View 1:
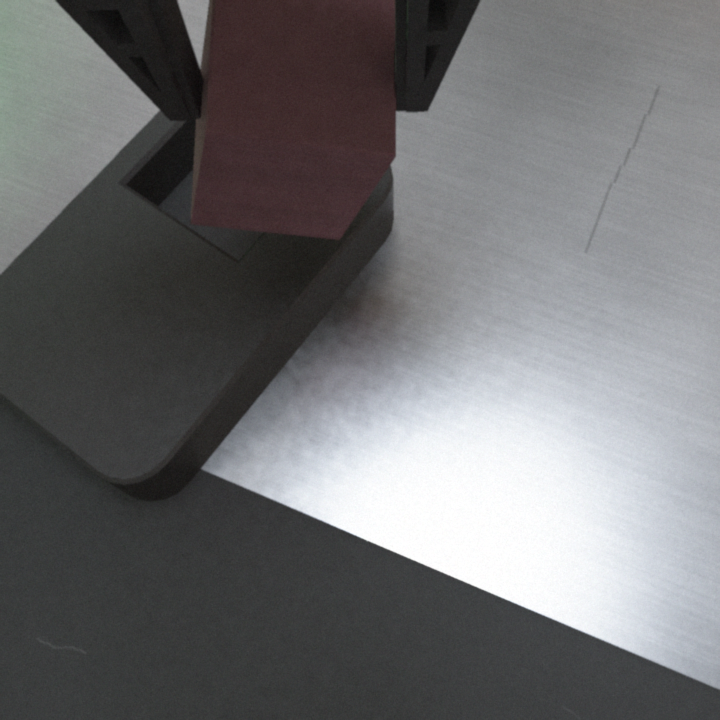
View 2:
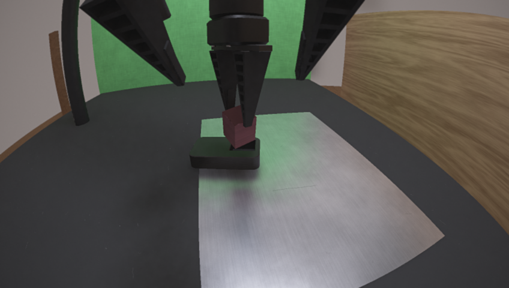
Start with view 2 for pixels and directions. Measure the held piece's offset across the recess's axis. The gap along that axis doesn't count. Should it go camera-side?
No.
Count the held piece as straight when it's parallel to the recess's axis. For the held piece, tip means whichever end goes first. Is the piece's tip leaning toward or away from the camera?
It's leaning away from the camera.
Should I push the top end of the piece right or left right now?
Left
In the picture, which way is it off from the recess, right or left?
left
